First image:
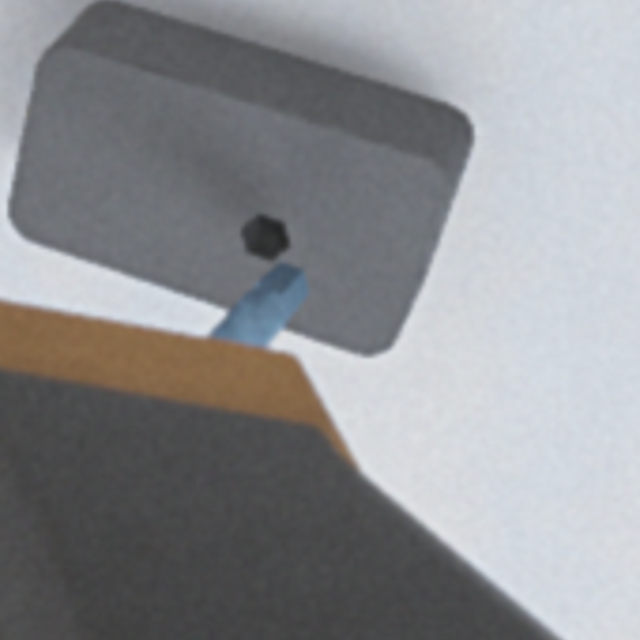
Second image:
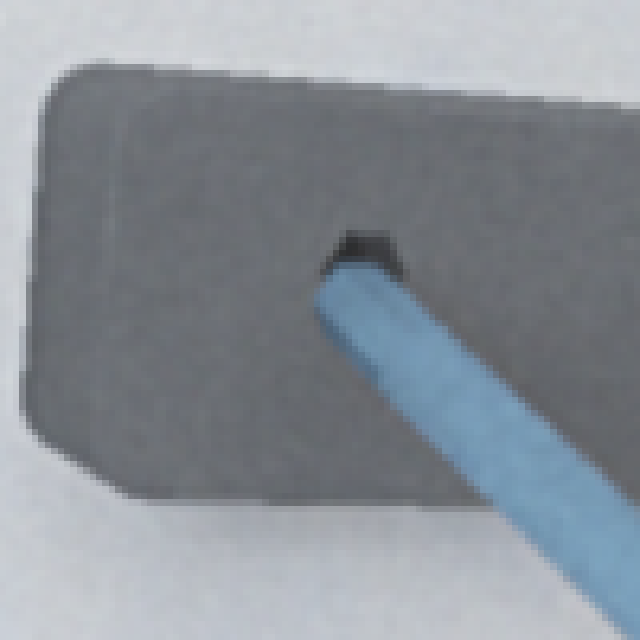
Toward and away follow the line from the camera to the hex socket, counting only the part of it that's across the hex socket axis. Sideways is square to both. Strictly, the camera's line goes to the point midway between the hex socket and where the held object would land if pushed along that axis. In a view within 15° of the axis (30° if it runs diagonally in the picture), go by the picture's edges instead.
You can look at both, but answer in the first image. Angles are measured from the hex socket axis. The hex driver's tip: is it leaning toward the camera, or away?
away
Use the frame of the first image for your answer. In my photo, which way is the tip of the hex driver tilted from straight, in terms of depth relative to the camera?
Away from the camera
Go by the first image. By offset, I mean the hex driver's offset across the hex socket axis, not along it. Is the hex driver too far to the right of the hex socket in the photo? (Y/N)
Y
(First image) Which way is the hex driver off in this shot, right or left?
It's off to the right.
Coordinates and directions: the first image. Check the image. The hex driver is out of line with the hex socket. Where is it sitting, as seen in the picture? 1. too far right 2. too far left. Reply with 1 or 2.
1
